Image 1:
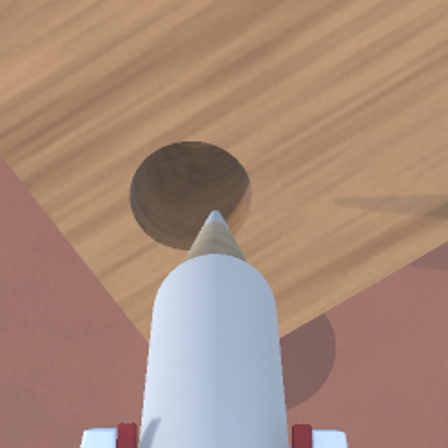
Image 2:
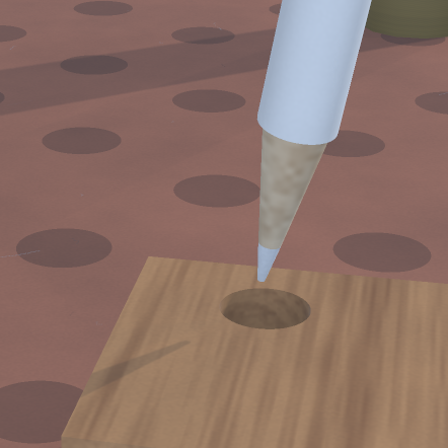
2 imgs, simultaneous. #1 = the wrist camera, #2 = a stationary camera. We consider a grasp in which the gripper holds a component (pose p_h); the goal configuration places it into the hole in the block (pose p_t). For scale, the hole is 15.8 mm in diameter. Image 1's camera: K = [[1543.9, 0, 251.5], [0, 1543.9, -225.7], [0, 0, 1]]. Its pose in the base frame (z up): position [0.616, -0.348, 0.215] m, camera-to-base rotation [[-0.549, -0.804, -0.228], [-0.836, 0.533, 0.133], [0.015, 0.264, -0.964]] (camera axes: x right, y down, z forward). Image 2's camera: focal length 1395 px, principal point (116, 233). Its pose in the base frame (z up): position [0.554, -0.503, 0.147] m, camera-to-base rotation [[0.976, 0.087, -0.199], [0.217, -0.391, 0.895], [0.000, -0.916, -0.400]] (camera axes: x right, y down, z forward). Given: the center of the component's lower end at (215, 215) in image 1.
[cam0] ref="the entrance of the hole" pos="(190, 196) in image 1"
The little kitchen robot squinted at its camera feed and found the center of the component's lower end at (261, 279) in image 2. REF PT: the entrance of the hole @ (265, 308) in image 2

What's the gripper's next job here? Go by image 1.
Tilt the component's tail end 12° away from the viewer, pivoting on its leading end. Move the component 3.2 mm to the left and 1.6 mm away from the viewer. Then slide it straight in.
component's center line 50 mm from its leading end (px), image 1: (214, 404)
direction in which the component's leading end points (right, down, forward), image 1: [-0.02, -0.06, 1.00]
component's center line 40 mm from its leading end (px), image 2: (311, 66)
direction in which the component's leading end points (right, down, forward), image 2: [-0.14, 0.84, 0.53]
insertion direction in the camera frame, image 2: [0.00, 0.92, 0.40]
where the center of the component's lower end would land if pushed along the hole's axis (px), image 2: (259, 316)
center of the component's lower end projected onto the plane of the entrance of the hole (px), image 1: (215, 185)
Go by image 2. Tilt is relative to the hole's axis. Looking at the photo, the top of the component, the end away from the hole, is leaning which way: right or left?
right
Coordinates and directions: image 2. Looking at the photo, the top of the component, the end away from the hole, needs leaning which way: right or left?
left
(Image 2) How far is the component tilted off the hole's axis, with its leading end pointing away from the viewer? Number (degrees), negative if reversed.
8
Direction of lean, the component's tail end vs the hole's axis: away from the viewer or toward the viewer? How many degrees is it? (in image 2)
toward, 8°
